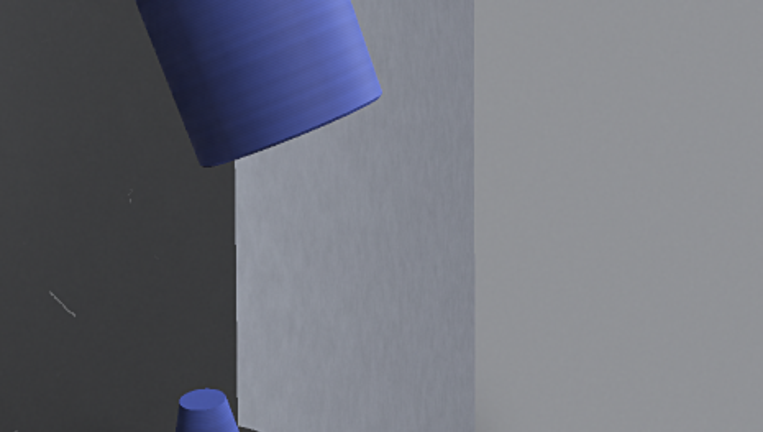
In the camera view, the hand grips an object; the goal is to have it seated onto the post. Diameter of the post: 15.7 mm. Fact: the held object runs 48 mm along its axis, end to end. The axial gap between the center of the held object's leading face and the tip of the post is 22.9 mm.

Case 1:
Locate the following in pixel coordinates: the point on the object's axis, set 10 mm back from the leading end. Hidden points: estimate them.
(255, 34)
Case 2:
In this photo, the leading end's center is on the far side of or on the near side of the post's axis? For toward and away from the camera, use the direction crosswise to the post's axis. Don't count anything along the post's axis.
Far side
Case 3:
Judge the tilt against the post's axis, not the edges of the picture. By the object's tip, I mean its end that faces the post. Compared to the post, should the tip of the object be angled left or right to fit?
Left.
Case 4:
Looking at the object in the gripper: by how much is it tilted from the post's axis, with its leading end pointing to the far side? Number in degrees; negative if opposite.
-10
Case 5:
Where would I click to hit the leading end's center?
(290, 131)
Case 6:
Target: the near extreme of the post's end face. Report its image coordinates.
(202, 410)
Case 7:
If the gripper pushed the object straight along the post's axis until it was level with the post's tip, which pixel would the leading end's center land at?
(305, 340)
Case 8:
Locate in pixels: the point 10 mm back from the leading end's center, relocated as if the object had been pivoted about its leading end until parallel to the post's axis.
(283, 28)
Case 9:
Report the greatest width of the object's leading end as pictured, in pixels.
195
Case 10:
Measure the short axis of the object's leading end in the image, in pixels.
14
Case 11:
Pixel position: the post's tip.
(202, 399)
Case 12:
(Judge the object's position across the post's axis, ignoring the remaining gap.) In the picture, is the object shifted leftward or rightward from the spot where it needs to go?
It's shifted rightward.
